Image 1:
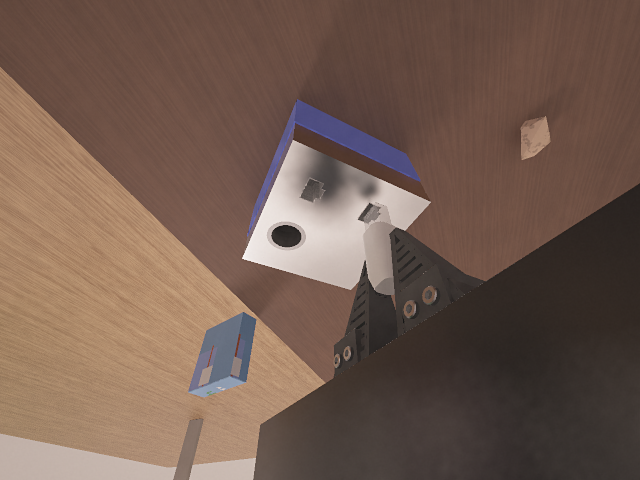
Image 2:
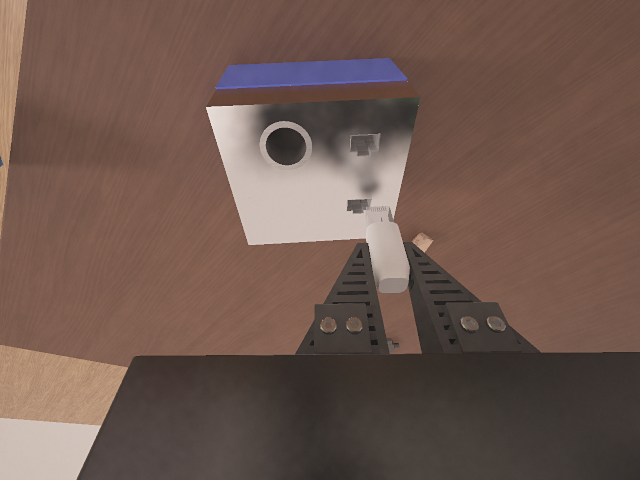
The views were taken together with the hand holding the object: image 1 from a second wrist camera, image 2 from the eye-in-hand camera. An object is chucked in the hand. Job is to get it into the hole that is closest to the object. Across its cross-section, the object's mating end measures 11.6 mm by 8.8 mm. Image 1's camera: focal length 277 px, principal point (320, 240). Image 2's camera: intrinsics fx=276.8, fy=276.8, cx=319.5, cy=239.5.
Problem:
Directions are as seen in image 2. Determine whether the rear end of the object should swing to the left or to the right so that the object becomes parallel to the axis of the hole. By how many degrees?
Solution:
right, 3°
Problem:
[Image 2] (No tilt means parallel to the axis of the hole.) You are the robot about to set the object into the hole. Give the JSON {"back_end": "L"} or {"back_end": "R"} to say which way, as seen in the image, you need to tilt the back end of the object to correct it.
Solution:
{"back_end": "R"}
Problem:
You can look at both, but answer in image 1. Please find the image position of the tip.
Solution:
(374, 212)
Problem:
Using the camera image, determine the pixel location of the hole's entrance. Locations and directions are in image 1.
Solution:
(368, 213)
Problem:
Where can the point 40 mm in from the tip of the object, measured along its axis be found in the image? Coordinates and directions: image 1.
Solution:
(388, 276)
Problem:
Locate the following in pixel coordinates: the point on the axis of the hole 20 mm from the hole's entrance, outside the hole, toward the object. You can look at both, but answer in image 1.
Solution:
(375, 238)
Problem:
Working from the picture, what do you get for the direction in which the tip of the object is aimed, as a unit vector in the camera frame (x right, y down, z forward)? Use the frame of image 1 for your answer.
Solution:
[0.00, -0.72, 0.69]
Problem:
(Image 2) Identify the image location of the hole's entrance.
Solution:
(358, 204)
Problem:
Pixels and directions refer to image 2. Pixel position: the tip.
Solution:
(377, 211)
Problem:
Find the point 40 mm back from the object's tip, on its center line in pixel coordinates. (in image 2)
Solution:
(390, 275)
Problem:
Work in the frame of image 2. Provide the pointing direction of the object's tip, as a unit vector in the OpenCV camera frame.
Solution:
[0.00, -0.72, 0.69]
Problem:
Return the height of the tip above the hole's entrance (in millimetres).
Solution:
9.3 mm
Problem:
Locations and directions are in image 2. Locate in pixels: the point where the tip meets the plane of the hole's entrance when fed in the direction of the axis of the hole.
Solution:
(373, 199)
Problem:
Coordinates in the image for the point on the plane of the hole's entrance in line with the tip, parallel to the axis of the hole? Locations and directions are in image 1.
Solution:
(372, 201)
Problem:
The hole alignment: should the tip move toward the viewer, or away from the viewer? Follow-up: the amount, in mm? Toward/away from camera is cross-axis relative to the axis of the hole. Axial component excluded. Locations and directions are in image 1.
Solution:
away, 7.5 mm
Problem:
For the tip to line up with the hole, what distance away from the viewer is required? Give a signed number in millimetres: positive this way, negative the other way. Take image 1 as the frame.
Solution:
7.5
